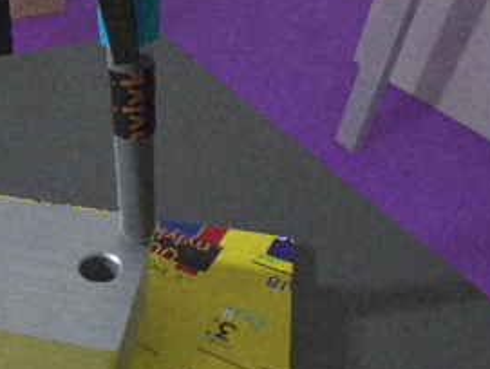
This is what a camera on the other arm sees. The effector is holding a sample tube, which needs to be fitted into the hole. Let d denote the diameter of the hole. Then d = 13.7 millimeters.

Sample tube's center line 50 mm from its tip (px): (132, 95)
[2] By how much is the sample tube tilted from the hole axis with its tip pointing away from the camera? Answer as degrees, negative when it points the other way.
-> -1
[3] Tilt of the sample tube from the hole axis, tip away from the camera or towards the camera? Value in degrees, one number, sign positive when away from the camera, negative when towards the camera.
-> -1
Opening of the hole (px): (99, 267)
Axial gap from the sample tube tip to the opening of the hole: 2 mm
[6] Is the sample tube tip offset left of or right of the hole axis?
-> Right
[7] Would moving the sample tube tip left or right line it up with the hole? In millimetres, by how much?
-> Left, 13 mm
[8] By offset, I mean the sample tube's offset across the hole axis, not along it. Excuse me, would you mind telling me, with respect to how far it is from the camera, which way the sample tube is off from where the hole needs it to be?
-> Too far from the camera
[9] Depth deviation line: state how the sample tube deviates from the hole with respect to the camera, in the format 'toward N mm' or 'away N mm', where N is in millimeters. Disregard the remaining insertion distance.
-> away 17 mm
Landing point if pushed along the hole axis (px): (138, 237)
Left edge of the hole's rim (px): (79, 266)
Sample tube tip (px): (139, 232)
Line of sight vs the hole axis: 48°
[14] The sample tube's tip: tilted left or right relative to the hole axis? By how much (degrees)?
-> Right, 6°
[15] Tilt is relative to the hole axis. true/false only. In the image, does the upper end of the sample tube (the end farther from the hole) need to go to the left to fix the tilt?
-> false
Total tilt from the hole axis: 6°
